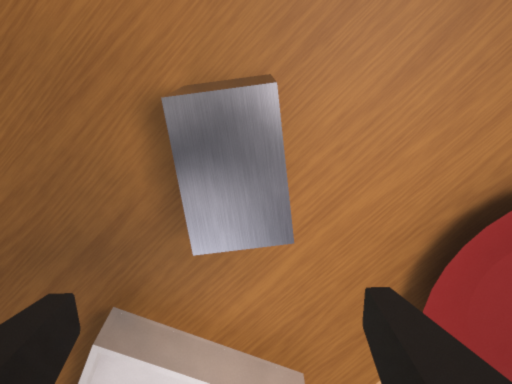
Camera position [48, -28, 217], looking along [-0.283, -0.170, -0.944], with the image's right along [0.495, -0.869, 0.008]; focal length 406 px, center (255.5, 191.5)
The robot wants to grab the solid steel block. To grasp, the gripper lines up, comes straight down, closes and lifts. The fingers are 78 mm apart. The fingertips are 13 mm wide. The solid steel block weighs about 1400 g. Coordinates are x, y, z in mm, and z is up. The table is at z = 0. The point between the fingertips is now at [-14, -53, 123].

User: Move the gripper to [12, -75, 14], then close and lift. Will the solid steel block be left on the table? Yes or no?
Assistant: Yes
